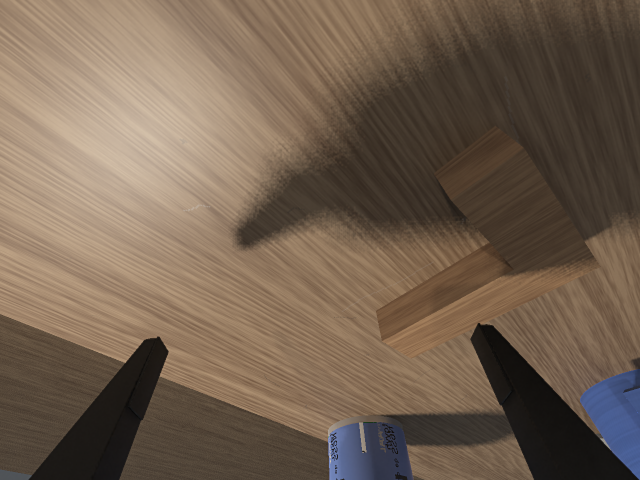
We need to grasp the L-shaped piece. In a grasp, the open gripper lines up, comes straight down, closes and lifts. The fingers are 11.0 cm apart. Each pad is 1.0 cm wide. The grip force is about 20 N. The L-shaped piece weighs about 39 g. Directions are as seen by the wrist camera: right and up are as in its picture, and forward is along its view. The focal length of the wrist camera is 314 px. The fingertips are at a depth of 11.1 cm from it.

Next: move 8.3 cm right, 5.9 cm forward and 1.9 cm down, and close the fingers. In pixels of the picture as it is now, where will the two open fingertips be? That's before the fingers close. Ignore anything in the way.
(370, 342) and (573, 334)

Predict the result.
It slips out as the fingers close.

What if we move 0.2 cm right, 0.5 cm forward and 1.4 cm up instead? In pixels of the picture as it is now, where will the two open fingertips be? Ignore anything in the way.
(177, 302) and (473, 290)

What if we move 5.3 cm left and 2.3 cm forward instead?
(67, 326) and (323, 315)

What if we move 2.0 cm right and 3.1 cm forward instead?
(241, 321) and (484, 311)

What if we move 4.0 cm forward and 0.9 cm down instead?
(205, 335) and (433, 326)

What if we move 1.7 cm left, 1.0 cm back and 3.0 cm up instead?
(98, 262) and (436, 248)

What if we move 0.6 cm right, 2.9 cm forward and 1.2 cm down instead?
(209, 350) and (455, 340)
